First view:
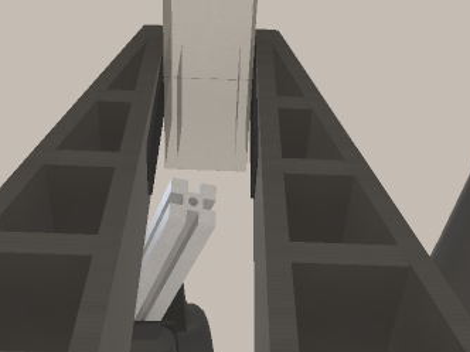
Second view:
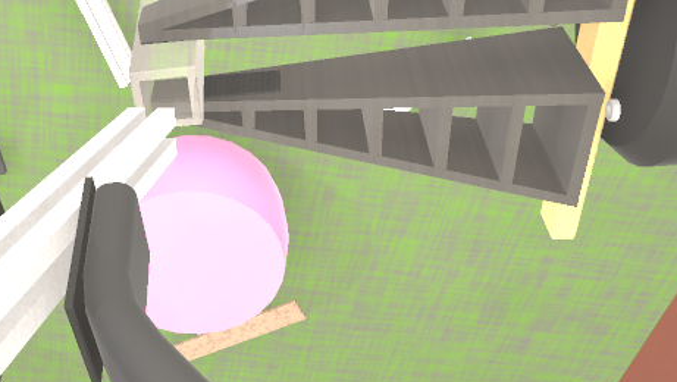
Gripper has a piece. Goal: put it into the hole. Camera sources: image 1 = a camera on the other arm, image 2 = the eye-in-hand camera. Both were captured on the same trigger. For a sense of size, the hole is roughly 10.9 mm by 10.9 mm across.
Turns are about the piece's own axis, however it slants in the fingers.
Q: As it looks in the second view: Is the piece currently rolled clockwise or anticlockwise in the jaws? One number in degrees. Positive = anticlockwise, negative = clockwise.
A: -4

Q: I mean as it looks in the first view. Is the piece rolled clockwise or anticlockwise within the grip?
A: Anticlockwise
